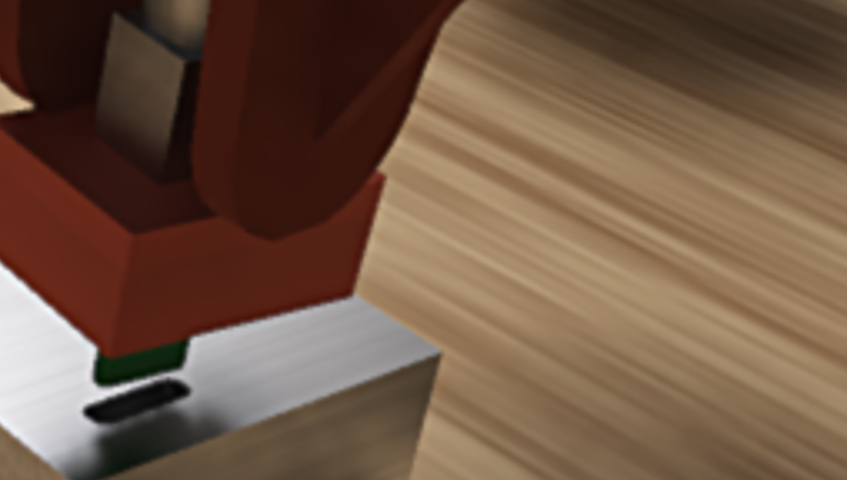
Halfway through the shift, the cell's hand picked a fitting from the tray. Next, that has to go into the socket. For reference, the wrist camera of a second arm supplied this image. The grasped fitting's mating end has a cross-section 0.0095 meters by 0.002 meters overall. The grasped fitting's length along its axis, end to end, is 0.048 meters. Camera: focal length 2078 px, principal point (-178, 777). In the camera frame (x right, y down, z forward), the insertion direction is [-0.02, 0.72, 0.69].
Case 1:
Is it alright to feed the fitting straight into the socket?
No. Swing the fitting's back end 3.2° to the left, pivoting on its tip. Turn it 3.0° anticlockwise, as seen from its back end. Then guide it straight in.
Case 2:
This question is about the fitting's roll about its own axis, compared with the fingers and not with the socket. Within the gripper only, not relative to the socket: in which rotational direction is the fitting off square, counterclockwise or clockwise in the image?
Clockwise
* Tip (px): (137, 374)
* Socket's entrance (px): (137, 401)
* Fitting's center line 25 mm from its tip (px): (195, 102)
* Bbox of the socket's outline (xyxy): [85, 379, 188, 423]
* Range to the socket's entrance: 18.8 cm
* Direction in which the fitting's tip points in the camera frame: [-0.08, 0.73, 0.68]
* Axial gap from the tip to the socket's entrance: 2.8 mm
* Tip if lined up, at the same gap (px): (141, 373)
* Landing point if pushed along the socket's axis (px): (133, 401)
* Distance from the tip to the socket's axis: 0.3 mm
